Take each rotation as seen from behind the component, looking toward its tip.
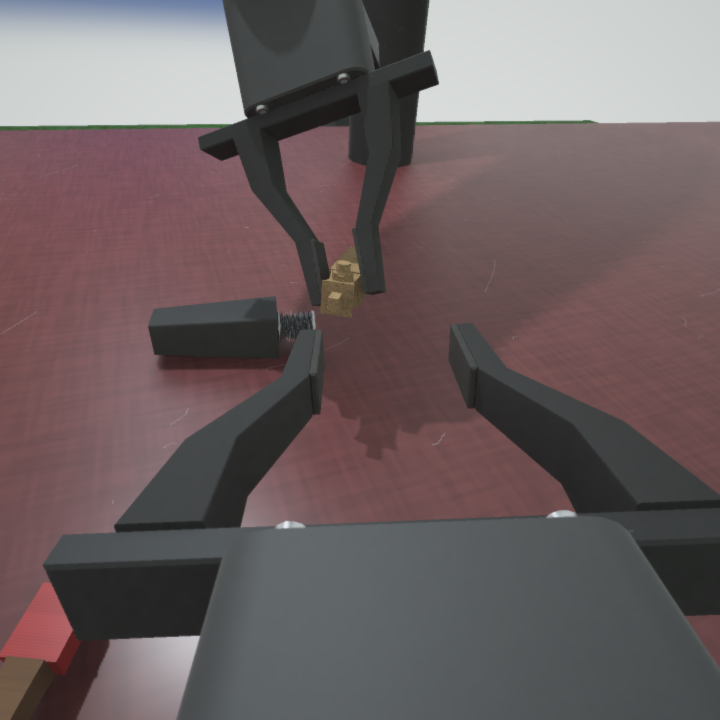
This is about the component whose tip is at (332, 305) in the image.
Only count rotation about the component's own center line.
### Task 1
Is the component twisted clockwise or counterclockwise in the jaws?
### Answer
counterclockwise
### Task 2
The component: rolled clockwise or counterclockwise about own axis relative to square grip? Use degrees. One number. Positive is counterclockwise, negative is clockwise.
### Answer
+22
